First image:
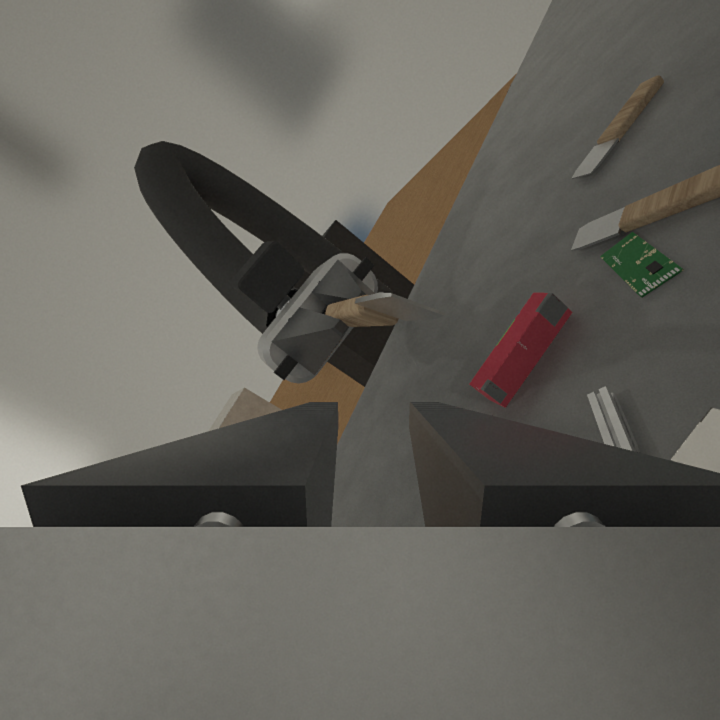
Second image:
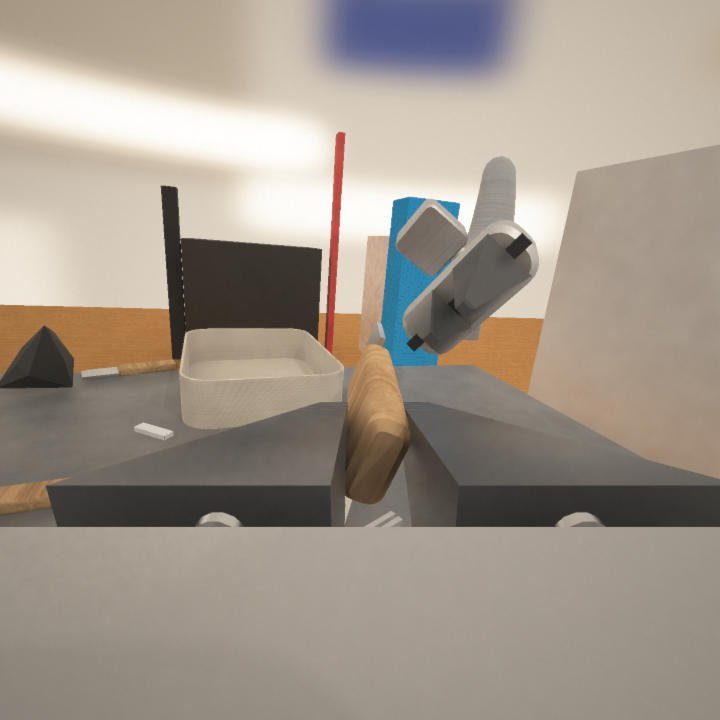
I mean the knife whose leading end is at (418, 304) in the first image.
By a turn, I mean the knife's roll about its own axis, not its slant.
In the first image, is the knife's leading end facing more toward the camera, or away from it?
toward
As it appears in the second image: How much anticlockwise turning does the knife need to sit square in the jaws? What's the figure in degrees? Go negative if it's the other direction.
23
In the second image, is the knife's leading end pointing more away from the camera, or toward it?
away
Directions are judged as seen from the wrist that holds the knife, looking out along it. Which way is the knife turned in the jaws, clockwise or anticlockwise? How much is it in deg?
23° clockwise
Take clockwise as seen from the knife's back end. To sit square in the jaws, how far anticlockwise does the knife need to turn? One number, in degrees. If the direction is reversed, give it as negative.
23
